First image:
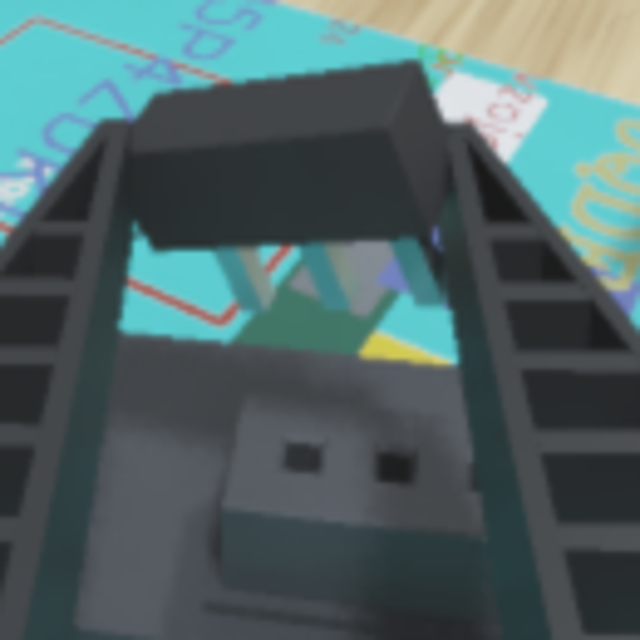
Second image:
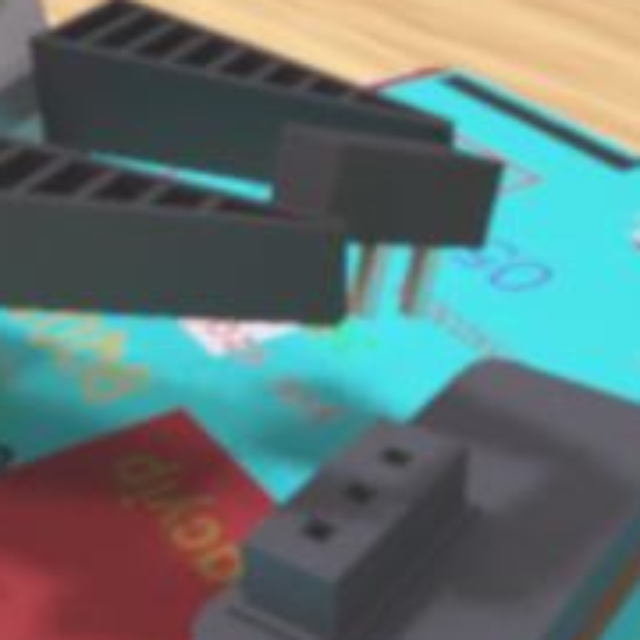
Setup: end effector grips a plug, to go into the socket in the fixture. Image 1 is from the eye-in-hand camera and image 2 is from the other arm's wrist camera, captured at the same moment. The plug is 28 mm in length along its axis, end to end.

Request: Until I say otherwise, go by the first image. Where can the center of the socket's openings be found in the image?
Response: (394, 464)
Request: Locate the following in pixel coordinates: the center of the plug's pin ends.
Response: (343, 299)
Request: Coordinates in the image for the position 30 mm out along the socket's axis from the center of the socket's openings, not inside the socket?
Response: (400, 275)
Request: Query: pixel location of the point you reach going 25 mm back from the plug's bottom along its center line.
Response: (267, 126)
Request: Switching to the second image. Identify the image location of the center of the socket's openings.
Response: (359, 489)
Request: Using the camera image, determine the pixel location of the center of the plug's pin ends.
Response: (360, 316)
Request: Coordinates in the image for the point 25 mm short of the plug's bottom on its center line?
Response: (396, 160)
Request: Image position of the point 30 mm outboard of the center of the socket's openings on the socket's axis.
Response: (360, 337)
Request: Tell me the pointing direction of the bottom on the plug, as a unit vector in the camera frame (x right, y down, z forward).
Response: [-0.21, 0.92, 0.33]
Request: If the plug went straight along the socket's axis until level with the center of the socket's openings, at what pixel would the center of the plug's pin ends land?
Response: (360, 461)
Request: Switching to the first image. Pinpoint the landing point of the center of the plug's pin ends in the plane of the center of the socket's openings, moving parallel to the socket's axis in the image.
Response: (340, 484)
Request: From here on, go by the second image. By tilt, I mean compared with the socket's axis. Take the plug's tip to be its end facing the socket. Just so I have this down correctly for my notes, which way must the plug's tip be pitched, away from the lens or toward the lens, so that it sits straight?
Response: Away
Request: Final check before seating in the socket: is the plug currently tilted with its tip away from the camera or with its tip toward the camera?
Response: It is tilted with its tip 18° toward the camera.
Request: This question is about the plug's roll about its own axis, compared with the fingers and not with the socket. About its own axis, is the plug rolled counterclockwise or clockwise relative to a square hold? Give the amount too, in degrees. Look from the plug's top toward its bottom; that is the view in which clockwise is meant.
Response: Clockwise, 23°
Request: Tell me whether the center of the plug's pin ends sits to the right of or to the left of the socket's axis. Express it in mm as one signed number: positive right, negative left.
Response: 0.1
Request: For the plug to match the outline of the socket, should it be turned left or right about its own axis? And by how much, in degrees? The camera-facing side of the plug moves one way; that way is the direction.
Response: Right, 15°
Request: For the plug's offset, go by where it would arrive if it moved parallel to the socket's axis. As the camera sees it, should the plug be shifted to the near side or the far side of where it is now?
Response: the near side
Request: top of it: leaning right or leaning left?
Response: right
